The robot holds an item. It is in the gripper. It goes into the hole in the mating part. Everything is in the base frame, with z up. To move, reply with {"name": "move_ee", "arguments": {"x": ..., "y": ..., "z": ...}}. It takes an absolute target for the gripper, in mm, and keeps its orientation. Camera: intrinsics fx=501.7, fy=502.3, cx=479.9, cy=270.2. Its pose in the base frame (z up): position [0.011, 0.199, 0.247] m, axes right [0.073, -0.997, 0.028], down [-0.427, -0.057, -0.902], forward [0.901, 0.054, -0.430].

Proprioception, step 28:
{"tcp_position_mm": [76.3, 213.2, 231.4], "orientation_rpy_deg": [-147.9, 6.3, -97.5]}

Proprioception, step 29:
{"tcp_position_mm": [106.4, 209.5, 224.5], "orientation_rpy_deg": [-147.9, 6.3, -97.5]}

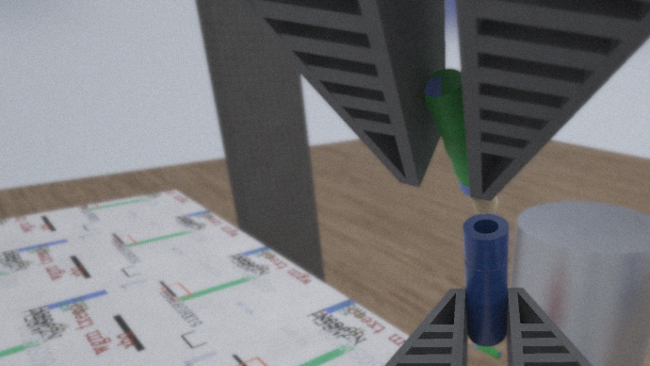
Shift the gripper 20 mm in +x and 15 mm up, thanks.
{"name": "move_ee", "arguments": {"x": 126.4, "y": 209.5, "z": 239.5}}
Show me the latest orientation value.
[-147.9, 6.3, -97.5]
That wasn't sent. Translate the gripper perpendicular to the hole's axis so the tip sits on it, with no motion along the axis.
{"name": "move_ee", "arguments": {"x": 106.3, "y": 209.6, "z": 224.5}}
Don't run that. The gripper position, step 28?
[76.3, 213.2, 231.4]
